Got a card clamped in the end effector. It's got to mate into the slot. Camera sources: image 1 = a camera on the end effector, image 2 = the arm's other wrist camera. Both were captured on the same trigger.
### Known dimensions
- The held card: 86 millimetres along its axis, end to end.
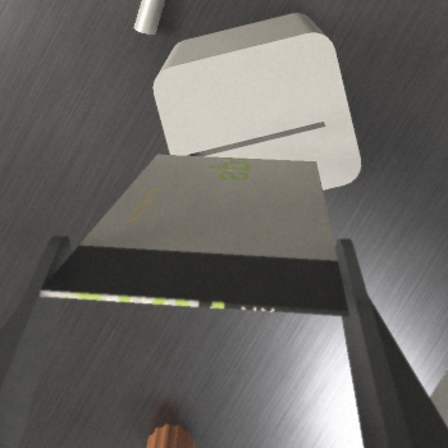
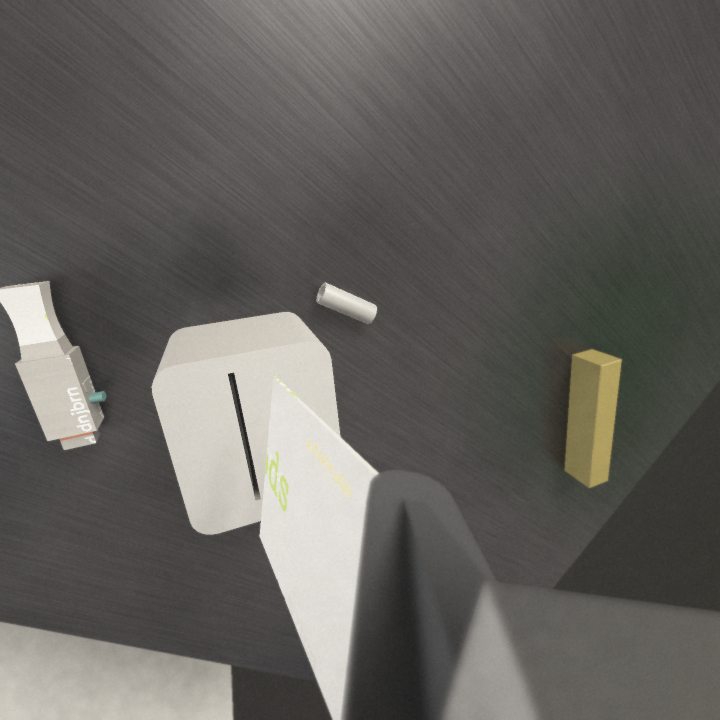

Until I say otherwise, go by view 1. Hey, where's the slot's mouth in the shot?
[256, 140]

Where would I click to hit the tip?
[236, 159]

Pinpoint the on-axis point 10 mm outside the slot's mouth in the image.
[257, 151]

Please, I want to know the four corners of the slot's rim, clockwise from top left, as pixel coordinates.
[187, 154], [324, 121], [325, 126], [189, 159]

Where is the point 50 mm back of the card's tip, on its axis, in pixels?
[217, 219]

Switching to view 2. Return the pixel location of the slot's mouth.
[245, 440]

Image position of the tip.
[267, 459]

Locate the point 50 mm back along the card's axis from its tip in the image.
[329, 563]

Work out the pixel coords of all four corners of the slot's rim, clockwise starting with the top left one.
[227, 374], [234, 372], [260, 498], [255, 500]

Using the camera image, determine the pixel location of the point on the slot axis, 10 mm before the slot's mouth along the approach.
[247, 454]

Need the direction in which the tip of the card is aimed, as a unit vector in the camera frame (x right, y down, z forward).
[-0.45, -0.23, 0.86]

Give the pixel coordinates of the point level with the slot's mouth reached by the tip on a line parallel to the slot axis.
[259, 421]

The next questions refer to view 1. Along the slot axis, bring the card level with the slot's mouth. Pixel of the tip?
[236, 129]

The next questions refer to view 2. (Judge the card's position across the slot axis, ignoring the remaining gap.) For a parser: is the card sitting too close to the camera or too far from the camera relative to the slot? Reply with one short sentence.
It is too close to the camera.

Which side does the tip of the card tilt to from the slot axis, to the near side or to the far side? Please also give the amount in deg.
far side, 3 degrees

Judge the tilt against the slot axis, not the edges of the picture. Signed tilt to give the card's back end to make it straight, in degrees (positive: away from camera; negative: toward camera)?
+3°

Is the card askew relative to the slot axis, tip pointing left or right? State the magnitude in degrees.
left, 9 degrees

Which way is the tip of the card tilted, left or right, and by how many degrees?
Left, 9 degrees

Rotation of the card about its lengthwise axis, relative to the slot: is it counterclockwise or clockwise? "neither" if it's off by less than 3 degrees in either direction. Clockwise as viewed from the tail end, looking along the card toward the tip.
clockwise

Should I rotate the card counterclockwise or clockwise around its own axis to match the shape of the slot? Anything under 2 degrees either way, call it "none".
counterclockwise

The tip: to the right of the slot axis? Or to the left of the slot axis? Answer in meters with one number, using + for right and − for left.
0.006

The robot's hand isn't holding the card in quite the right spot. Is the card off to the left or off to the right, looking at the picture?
It's off to the right.
